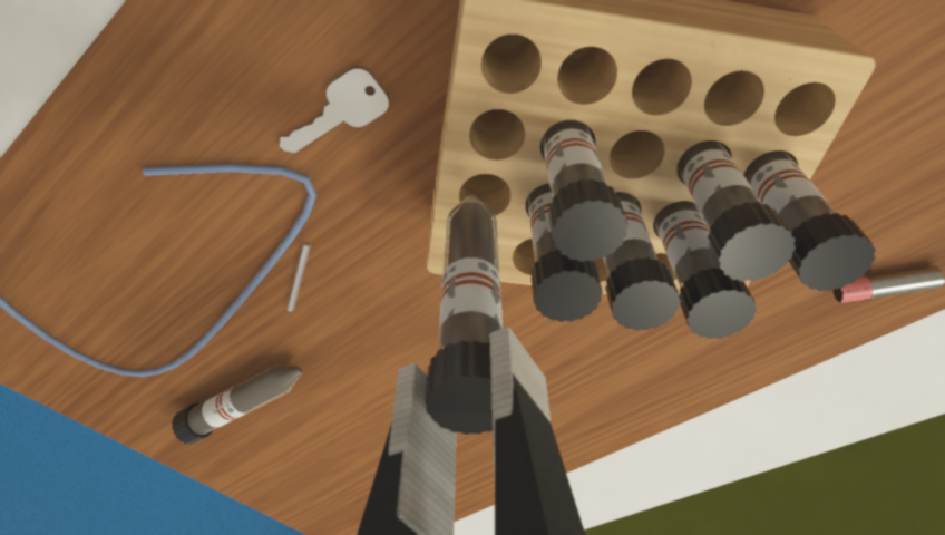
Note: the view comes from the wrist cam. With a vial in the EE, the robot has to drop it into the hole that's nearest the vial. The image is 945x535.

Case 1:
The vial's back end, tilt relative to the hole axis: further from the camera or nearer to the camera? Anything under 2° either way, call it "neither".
neither
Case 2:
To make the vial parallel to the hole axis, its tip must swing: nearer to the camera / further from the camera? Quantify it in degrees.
Nearer, 1°
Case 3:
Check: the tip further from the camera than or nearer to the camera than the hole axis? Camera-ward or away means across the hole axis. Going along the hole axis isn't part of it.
Nearer
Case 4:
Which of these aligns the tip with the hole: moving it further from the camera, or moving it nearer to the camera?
Further
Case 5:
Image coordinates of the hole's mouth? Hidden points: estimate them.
(485, 196)
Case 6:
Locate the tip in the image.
(471, 199)
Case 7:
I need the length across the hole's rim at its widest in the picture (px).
52 px
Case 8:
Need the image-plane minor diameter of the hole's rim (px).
44 px
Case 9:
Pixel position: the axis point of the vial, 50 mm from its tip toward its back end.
(471, 295)
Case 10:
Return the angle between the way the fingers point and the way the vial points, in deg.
1°
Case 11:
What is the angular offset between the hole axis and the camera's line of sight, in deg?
32°
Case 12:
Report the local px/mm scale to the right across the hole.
2.8
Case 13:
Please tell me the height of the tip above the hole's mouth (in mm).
8 mm
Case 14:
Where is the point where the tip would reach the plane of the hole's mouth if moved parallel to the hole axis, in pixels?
(471, 187)
